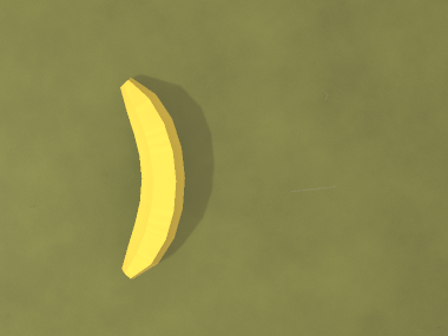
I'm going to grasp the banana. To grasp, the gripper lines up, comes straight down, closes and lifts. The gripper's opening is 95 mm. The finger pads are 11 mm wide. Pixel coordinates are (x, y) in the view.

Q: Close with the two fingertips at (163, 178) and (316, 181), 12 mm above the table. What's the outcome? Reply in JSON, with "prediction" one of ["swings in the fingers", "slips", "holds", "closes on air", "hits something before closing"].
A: {"prediction": "hits something before closing"}
